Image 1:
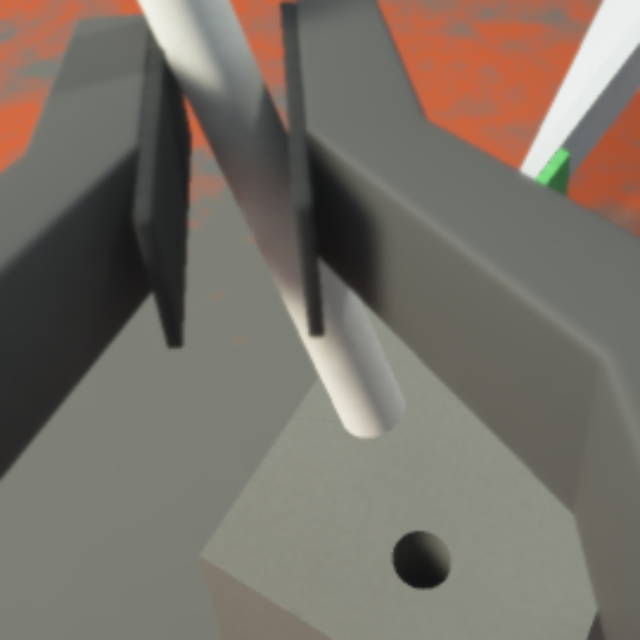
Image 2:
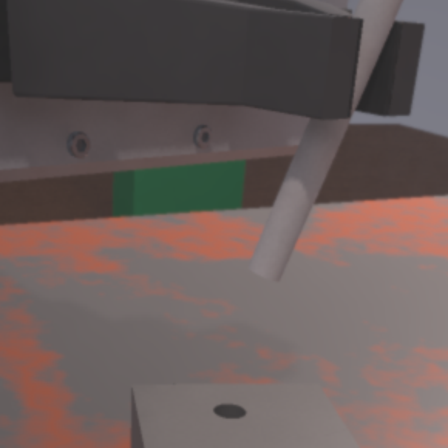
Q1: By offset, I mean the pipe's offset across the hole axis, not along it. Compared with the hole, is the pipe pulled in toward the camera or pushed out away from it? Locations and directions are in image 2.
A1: Pushed out

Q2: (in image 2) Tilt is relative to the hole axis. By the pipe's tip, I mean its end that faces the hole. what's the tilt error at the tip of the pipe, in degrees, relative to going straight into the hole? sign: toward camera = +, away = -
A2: +5°

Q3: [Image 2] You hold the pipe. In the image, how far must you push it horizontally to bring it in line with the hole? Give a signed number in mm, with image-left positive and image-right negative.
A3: +3.9 mm

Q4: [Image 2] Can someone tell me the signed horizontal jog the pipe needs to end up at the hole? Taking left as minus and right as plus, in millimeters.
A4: -3.9 mm

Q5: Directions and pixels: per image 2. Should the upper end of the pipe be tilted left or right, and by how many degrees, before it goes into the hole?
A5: Left, 17 degrees

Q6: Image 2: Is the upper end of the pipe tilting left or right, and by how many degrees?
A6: Right, 17 degrees

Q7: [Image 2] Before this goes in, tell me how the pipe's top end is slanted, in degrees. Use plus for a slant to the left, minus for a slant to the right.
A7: -17°
